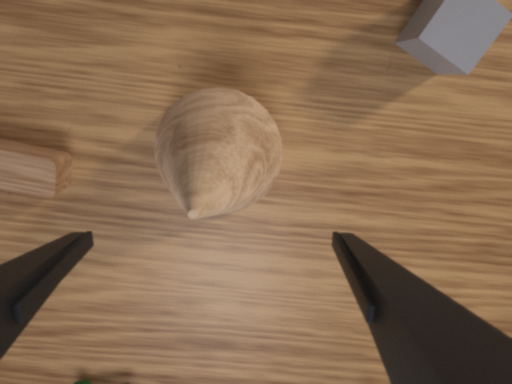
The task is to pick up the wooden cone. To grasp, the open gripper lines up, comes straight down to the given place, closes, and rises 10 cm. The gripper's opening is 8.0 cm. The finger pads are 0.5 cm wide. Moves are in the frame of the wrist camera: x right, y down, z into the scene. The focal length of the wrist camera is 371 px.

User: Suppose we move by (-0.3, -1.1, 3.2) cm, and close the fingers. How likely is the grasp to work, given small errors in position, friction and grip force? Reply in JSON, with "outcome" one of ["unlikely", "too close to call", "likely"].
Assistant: {"outcome": "too close to call"}

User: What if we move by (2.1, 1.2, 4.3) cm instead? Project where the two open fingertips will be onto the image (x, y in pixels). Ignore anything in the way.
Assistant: (182, 252) and (359, 252)

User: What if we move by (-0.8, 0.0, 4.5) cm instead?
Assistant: (119, 225) and (294, 226)

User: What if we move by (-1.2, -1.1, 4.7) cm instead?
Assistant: (112, 202) and (286, 202)

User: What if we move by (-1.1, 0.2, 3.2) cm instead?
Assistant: (100, 233) and (289, 234)

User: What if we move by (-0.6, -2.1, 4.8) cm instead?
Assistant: (125, 180) and (297, 181)

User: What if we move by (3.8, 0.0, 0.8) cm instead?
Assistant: (209, 235) and (432, 235)

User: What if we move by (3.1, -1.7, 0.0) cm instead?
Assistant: (186, 188) and (424, 188)
